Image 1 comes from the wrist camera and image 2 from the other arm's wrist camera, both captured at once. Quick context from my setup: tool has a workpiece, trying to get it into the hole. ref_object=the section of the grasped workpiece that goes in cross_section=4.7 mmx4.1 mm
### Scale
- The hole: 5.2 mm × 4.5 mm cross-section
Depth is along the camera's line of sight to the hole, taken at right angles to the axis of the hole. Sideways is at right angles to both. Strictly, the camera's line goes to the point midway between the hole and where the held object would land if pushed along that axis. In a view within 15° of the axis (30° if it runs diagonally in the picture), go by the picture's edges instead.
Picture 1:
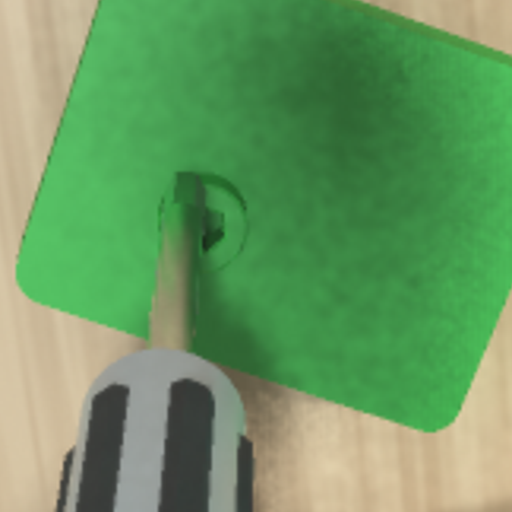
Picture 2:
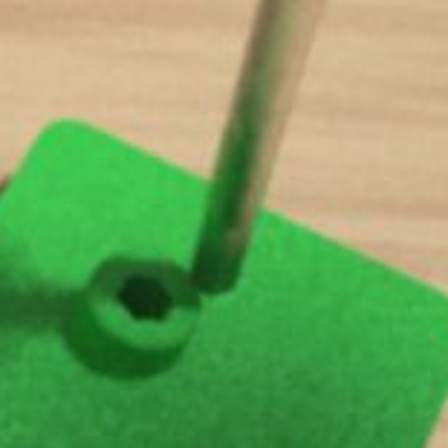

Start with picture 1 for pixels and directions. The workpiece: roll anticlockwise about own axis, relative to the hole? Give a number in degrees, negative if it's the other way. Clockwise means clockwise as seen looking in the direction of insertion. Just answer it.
18

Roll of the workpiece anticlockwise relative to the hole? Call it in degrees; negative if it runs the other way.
18

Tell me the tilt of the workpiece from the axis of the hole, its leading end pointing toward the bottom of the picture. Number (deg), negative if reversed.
-7

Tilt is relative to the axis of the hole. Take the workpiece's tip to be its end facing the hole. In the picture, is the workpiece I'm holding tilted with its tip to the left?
No

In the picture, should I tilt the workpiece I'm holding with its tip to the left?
Yes

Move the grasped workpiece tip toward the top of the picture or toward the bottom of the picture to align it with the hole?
down
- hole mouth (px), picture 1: (203, 229)
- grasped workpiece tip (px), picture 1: (186, 188)
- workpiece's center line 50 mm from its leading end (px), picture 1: (166, 383)
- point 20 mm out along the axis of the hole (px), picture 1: (206, 279)
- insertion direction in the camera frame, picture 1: [0.00, -0.45, 0.89]
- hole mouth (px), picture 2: (146, 296)
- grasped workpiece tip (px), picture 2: (211, 277)
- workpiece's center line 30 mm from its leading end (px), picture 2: (277, 46)
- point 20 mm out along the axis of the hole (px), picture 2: (213, 166)
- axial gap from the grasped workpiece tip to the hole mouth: 2 mm
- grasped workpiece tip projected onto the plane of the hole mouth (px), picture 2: (205, 287)
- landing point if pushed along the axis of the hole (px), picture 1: (185, 184)
